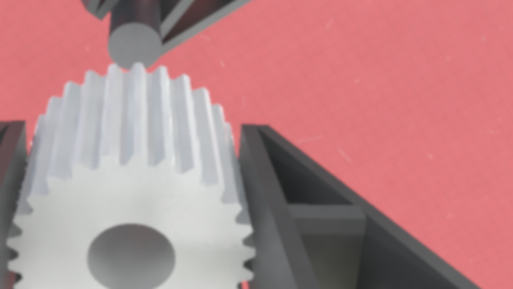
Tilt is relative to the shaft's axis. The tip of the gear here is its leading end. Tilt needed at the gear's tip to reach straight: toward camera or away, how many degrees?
Toward, 3°
